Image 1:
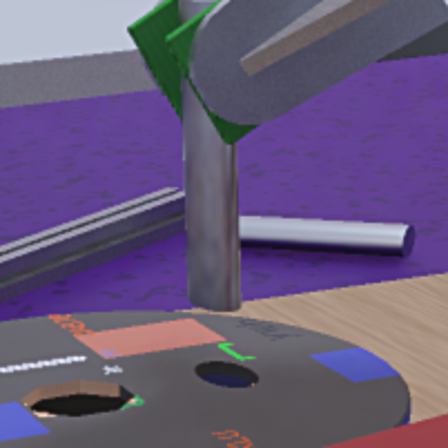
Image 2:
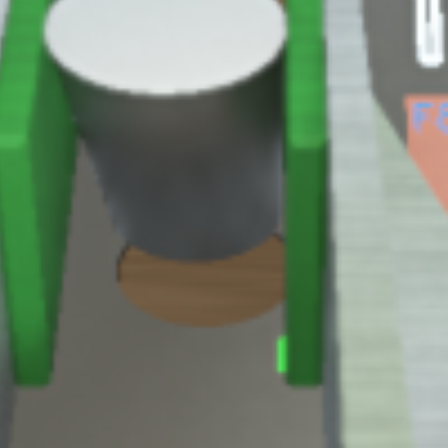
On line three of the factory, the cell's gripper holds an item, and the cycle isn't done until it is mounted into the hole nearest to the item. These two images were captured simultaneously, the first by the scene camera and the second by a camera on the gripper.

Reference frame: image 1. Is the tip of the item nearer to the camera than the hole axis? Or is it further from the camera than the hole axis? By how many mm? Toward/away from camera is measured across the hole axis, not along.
1 mm nearer
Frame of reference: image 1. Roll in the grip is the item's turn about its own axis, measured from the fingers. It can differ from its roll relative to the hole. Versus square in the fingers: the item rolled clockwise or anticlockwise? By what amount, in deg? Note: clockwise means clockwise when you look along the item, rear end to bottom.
0°
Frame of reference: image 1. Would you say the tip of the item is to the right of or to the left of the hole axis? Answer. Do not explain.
Left
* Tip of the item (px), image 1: (214, 302)
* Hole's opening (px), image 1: (226, 374)
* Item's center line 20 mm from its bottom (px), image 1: (211, 188)
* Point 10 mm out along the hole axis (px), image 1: (224, 319)
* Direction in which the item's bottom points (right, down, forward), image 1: [0.04, 0.98, 0.18]
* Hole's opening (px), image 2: (207, 269)
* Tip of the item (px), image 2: (196, 213)
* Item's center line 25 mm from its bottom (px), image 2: (184, 141)
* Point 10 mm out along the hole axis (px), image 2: (203, 247)
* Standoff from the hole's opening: 13 mm
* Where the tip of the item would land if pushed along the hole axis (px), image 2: (201, 244)
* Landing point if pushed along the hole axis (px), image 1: (216, 376)
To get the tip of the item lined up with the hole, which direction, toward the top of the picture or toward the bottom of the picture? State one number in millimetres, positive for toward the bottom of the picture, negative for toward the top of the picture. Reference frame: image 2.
2
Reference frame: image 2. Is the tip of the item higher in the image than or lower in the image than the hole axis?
Higher
